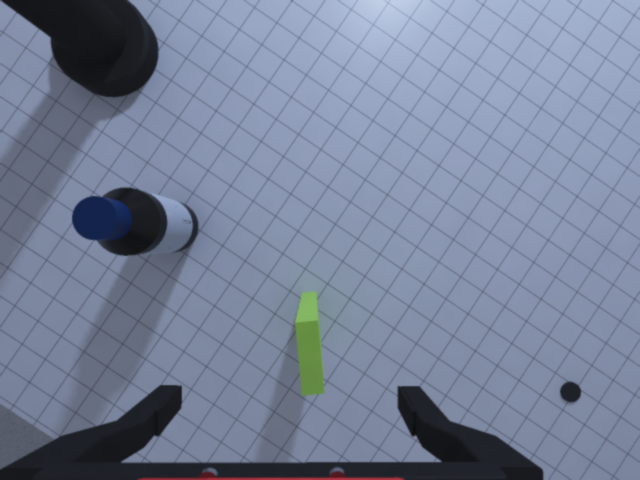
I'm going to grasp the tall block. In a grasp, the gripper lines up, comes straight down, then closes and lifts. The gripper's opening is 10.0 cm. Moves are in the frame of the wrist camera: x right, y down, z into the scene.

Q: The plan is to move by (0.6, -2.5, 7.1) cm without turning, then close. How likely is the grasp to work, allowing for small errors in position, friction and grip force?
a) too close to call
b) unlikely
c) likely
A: a

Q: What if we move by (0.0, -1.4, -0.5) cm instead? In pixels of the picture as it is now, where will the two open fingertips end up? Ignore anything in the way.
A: (177, 371) and (400, 372)

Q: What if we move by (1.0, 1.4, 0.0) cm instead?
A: (204, 427) and (419, 427)

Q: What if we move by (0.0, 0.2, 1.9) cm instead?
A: (198, 380) and (388, 381)

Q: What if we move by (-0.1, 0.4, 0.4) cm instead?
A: (183, 400) and (392, 400)

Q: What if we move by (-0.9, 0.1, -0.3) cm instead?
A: (158, 402) and (378, 402)

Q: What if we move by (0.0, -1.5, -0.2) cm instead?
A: (179, 365) and (398, 366)

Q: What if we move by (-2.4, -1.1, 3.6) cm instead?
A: (169, 345) and (340, 346)

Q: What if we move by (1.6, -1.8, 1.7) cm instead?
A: (228, 344) and (420, 345)
